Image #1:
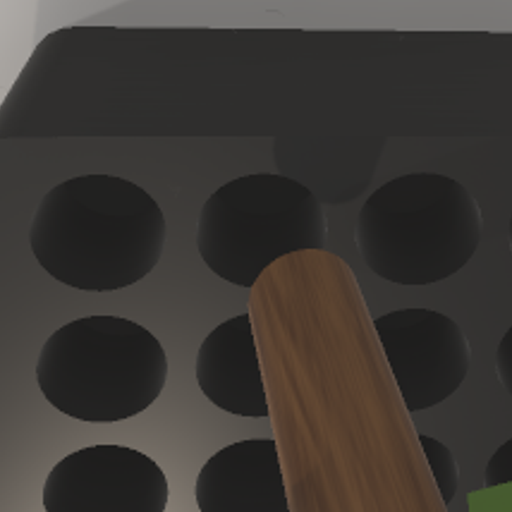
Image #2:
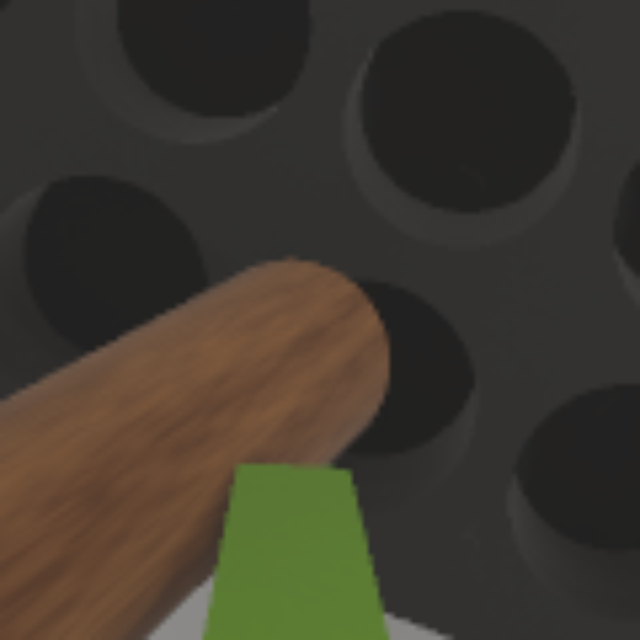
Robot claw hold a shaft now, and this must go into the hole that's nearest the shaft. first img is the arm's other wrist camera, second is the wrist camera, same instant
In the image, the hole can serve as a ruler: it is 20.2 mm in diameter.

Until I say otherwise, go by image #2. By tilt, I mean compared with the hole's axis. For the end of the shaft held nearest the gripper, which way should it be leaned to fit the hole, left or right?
right

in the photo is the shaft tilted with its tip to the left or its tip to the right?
right

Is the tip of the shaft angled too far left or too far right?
Too far right

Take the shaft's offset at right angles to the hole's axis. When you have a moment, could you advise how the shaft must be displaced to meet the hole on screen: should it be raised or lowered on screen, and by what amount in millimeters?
Lowered, 5.6 mm

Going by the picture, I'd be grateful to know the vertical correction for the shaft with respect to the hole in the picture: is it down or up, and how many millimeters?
Down, 5.6 mm

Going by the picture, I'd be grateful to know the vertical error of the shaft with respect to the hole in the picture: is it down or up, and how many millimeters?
Up, 5.6 mm

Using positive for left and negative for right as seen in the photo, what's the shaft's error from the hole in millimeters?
+4.6 mm

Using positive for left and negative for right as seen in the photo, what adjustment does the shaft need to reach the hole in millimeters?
-4.6 mm
